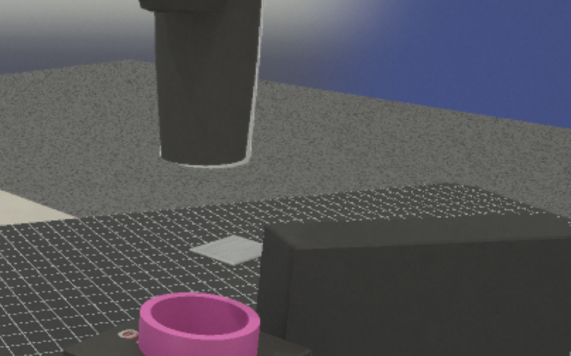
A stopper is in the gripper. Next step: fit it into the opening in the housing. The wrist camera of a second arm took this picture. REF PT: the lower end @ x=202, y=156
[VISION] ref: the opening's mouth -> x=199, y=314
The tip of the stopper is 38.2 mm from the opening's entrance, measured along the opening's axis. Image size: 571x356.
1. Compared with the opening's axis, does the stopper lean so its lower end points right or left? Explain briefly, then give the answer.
Lower end at x=202, y=156
30 mm back along its center line: x=206, y=27
If it were straight, that would be at x=212, y=27
The difference has a component of 5.8 px left
At about 4.51 px/mm, that's 5.8 / 4.51 = 1.3 mm
Its back end leans asin(1.3 / 30) = 2° that way, so its lower end points right
So: right
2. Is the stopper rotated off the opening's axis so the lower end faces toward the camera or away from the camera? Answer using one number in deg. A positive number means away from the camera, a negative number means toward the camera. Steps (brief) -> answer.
If it were straight, the stopper would be seen about 76° from end-on
It's seen about 77° from end-on
Its back end leans 77 - 76 = 1° away from the camera, so its lower end points toward the camera
So: -1
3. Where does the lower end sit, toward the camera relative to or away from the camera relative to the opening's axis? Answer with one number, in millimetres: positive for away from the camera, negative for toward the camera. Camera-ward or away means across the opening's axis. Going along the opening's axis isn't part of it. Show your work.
Lower end at x=202, y=156, opening at x=199, y=314
Gap along the axis ≈ 38.2 mm
Pushed straight in, it lands at x=192, y=304
Its miss has a component of 9.5 px away from the camera
Scale that way ≈ 1.57 px/mm
Offset = 9.5 / 1.57 = 6.1 mm
So: 6.1
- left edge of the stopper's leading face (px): x=161, y=155
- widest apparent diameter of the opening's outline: 99 px
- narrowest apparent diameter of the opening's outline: 38 px
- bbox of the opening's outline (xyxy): [150, 296, 249, 335]
